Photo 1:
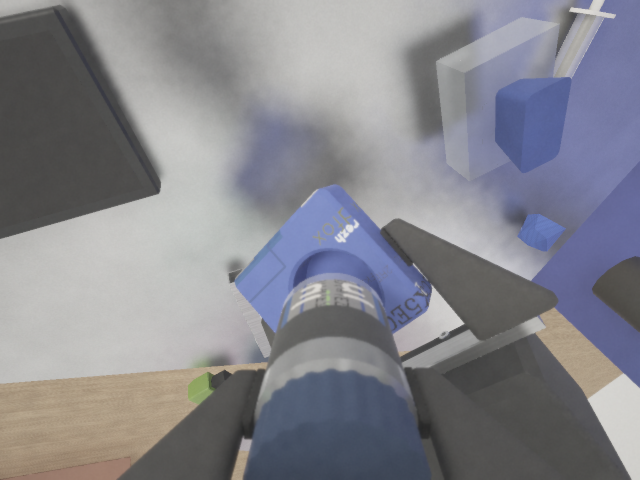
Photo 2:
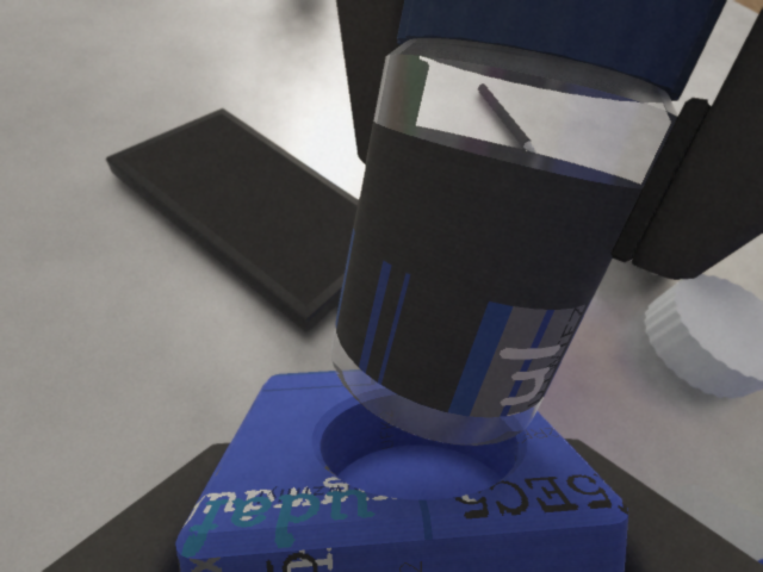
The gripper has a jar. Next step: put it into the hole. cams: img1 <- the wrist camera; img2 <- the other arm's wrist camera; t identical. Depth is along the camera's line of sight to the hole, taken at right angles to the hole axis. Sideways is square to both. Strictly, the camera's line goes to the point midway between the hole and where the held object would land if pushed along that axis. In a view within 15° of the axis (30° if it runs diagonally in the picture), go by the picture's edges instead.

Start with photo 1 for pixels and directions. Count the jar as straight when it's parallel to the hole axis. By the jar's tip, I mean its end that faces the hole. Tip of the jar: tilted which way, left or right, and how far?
18° to the left
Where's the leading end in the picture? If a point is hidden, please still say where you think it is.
(332, 317)
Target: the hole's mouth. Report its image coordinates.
(333, 297)
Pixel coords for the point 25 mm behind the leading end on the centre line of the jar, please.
(334, 366)
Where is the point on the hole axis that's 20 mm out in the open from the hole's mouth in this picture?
(312, 322)
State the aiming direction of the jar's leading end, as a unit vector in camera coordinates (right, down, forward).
[0.02, -0.30, 0.95]
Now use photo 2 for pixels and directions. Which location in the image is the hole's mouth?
(416, 427)
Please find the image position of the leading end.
(430, 372)
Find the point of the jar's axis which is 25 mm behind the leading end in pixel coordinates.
(474, 237)
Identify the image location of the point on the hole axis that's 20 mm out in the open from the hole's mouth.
(414, 324)
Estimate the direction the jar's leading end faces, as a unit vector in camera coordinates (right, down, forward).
[-0.21, 0.88, 0.42]
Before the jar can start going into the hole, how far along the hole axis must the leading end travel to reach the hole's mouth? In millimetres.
12.5 mm
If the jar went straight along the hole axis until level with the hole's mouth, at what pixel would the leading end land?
(431, 438)
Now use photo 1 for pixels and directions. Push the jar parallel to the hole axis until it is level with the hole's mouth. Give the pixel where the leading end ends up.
(344, 302)
